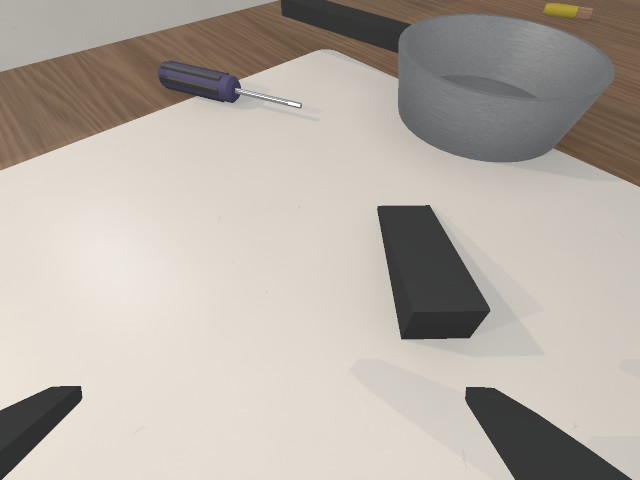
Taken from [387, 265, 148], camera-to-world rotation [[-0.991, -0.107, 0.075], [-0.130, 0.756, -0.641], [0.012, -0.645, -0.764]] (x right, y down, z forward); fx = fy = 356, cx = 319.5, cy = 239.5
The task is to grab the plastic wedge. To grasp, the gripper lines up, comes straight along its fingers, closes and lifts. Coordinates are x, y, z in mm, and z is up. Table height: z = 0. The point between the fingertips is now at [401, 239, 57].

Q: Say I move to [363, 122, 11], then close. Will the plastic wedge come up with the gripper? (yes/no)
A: no
